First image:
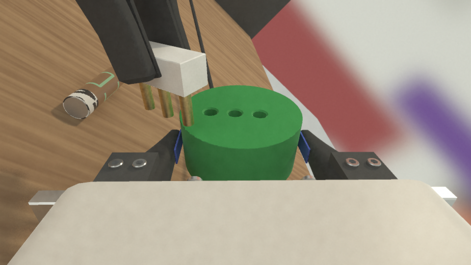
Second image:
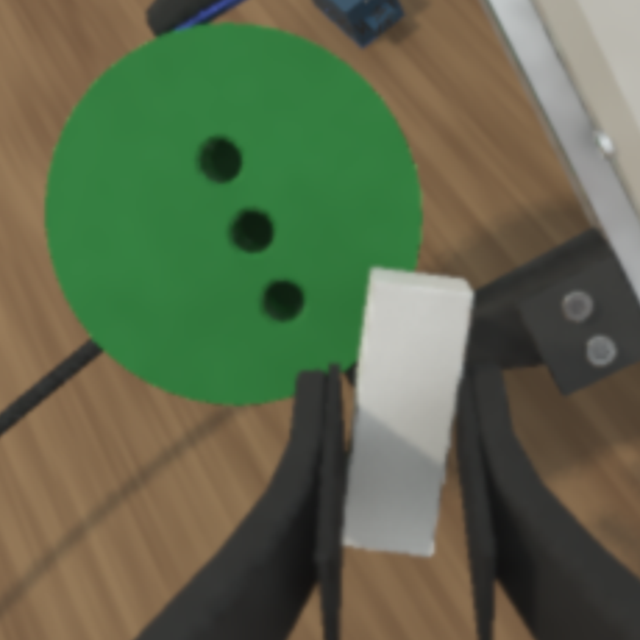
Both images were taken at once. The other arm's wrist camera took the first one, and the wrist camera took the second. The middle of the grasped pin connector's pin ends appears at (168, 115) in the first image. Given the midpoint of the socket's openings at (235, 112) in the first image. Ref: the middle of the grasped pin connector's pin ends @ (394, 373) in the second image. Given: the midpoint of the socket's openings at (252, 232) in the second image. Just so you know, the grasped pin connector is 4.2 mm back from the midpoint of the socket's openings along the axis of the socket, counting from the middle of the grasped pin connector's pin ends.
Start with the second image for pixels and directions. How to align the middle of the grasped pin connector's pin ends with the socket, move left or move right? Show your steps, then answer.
Leading end at (394, 373), socket at (252, 232)
Gap along the axis ≈ 4.2 mm
Pushed straight in, it lands at (393, 367)
Its miss has a component of 141.8 px right
Scale that way ≈ 6.27 px/mm
Offset = 141.8 / 6.27 = 22.6 mm
Answer: left
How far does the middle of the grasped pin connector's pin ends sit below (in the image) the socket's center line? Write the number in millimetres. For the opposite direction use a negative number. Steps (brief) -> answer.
Leading end at (394, 373), socket at (252, 232)
Gap along the axis ≈ 4.2 mm
Pushed straight in, it lands at (393, 367)
Its miss has a component of 133.5 px down in the image
Scale that way ≈ 6.22 px/mm
Offset = 133.5 / 6.22 = 21.5 mm
Answer: 21.5
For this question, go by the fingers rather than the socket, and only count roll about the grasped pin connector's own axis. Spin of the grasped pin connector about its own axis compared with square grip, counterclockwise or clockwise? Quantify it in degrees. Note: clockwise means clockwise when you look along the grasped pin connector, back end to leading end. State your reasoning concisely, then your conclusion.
Across its leading end, its midline runs from (380, 371) to (408, 374)
Square in the fingers, that would run from (380, 373) to (408, 372)
So it's rolled about 10° clockwise
Answer: clockwise, 10°
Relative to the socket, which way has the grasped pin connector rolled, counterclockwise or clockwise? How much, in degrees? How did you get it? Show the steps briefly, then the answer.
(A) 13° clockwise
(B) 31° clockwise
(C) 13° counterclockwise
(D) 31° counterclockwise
Across its leading end, its midline runs from (380, 371) to (408, 374)
Matched to the socket, that would run from (381, 378) to (407, 367)
So it's rolled about 31° clockwise
Answer: B
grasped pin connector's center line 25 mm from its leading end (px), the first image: (158, 59)
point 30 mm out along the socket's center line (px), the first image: (236, 50)
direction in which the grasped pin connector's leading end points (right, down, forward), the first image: [0.00, 0.82, 0.57]
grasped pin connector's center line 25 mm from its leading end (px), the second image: (402, 416)
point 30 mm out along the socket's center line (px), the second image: (233, 255)
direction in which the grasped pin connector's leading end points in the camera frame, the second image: [0.04, -0.26, 0.96]
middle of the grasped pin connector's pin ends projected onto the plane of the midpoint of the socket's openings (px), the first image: (169, 123)
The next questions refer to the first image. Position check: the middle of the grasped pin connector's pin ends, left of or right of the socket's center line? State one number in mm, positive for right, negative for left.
-30.6
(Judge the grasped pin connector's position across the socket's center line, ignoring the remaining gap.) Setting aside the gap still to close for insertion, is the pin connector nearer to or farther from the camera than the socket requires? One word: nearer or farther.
nearer
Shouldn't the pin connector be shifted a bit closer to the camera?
No
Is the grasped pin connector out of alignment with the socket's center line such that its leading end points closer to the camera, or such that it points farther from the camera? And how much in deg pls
0°
